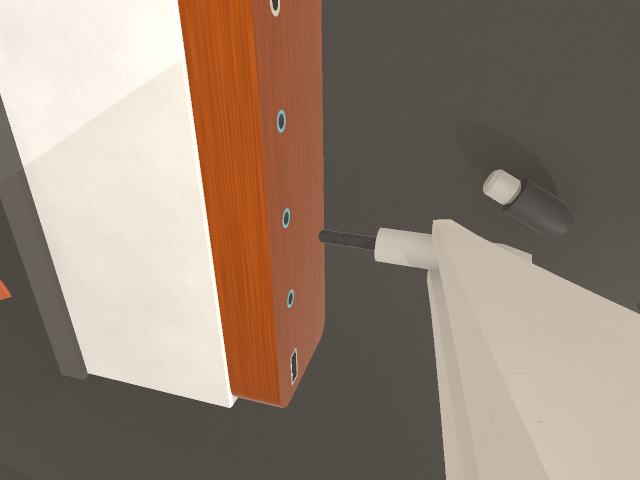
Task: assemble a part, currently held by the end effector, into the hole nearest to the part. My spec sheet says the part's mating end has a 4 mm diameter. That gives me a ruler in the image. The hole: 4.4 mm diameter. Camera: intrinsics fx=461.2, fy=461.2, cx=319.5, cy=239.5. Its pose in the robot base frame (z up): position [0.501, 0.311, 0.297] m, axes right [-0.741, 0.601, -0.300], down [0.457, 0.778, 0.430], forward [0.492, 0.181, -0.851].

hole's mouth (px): (286, 218)
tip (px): (320, 235)
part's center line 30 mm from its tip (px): (420, 250)
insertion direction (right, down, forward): [-0.95, -0.12, 0.28]
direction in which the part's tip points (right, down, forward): [-0.94, -0.14, 0.31]
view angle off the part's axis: 72°
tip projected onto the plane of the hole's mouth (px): (276, 230)
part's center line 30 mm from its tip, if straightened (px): (420, 248)
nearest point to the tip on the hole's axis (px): (328, 223)

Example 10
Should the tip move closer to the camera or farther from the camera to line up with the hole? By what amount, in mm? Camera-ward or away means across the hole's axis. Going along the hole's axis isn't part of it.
farther, 7.1 mm

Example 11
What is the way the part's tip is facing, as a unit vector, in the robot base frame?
[0.78, -0.62, -0.04]

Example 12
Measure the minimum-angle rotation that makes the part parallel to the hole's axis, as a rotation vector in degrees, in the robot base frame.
[-2, -2, 0]

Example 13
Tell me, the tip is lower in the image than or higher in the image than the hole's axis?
lower

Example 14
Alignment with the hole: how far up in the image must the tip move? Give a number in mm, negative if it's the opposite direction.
4.2

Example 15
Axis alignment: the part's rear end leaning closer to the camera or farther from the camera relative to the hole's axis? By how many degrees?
closer, 2°

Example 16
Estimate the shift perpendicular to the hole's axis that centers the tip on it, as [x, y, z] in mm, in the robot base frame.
[-0.4, -0.5, -8.2]
